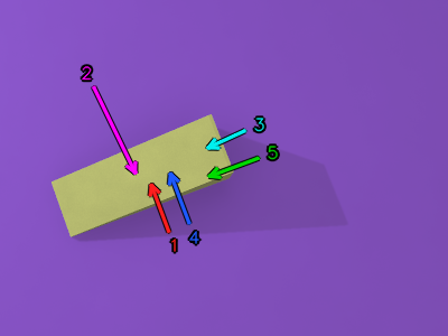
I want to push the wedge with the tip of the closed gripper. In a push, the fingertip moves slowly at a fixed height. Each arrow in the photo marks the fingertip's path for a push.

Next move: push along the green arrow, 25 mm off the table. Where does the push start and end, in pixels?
From [258, 158] to [209, 176]

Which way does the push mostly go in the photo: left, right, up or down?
left

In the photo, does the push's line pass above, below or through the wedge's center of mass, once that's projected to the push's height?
Below it

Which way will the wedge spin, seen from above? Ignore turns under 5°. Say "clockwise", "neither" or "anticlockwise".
clockwise
